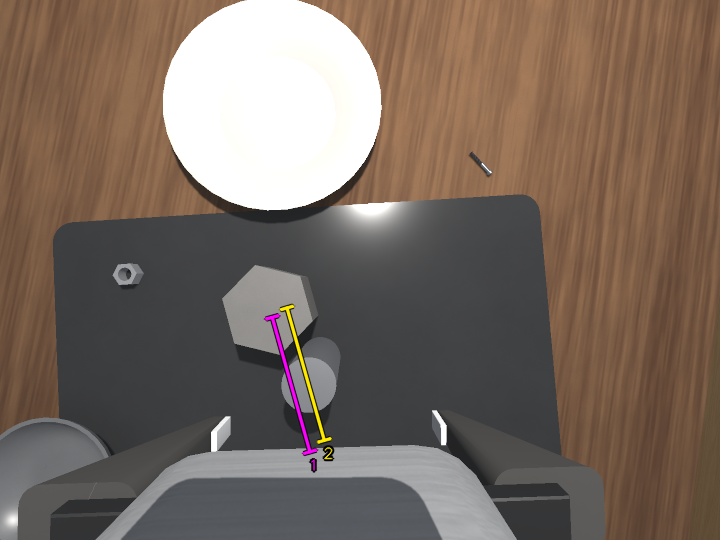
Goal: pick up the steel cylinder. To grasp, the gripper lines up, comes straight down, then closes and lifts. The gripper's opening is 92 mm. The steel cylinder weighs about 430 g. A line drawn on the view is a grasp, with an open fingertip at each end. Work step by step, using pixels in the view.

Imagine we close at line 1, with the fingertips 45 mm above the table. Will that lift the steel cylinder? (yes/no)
Open fingertips: (272, 317) and (309, 451)
Way in: clear.
The fingers overlap it by 20 mm from their tips.
They meet a corner or a slope.
That's too steep for friction to hold.
Answer: no
